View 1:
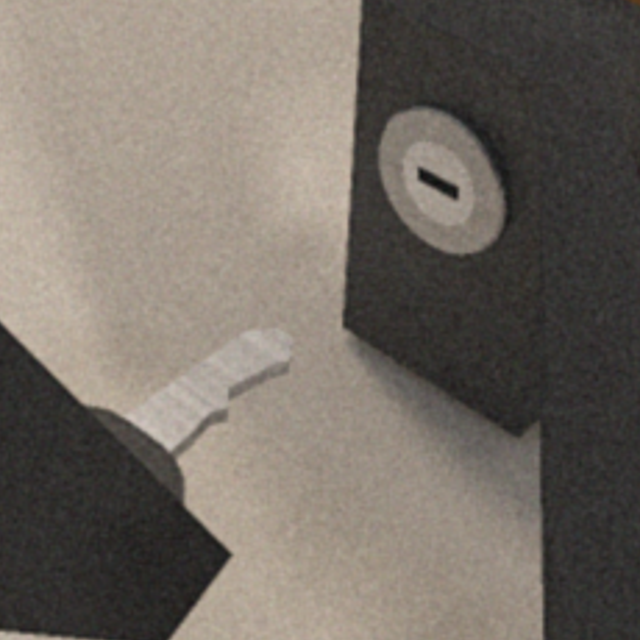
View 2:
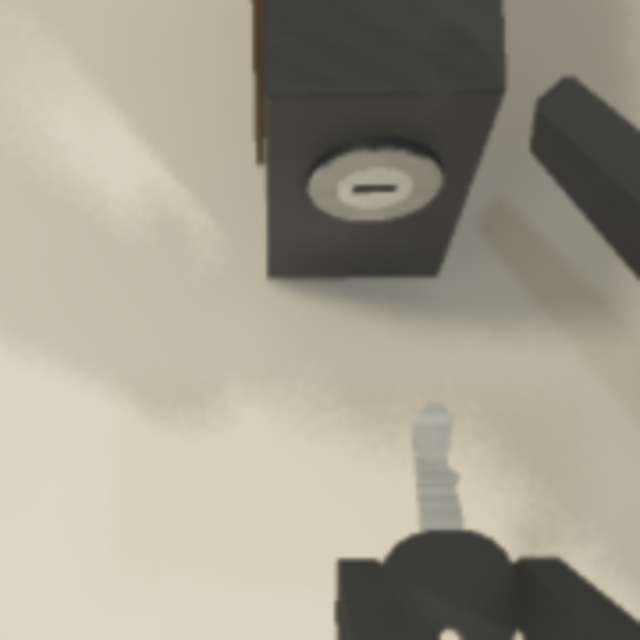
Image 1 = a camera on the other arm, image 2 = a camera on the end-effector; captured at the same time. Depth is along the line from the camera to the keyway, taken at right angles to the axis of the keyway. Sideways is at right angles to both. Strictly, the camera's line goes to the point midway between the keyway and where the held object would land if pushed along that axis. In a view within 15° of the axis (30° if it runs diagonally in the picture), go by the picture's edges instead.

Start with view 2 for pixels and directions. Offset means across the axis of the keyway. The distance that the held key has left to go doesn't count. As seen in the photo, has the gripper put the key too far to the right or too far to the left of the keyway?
It has put it too far to the right.
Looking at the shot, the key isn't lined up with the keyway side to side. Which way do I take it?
Left
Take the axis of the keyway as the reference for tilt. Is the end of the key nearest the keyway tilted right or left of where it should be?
left
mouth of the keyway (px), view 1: (438, 183)
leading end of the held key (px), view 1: (285, 339)
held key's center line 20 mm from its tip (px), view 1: (159, 431)
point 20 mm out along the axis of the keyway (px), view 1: (343, 244)
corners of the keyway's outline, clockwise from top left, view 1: (418, 164), (459, 187), (458, 202), (417, 179)
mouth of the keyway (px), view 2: (374, 188)
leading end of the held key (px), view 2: (432, 403)
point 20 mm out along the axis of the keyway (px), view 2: (377, 296)
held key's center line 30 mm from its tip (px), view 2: (445, 578)
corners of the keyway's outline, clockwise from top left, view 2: (353, 184), (397, 183), (395, 192), (352, 193)
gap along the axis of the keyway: 39.7 mm
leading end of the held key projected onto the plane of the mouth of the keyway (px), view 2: (425, 184)
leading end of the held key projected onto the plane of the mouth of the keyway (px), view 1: (486, 202)
